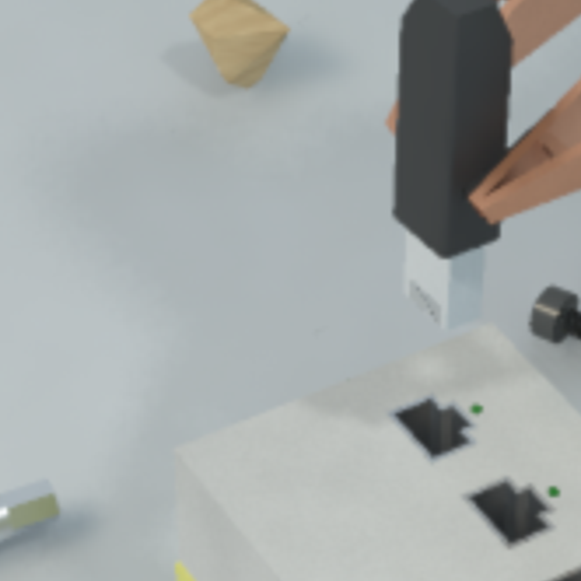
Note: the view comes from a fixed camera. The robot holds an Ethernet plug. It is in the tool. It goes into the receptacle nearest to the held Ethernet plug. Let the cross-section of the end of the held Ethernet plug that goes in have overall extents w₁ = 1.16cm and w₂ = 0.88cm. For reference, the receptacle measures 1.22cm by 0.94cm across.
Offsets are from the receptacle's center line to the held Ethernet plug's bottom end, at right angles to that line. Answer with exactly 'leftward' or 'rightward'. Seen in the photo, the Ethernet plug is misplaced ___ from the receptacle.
rightward

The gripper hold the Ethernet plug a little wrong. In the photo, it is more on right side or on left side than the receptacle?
Right side

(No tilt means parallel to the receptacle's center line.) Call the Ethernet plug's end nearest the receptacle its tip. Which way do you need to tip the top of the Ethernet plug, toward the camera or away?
toward

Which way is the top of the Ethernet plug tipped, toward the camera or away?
away

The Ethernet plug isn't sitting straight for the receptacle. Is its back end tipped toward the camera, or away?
Away
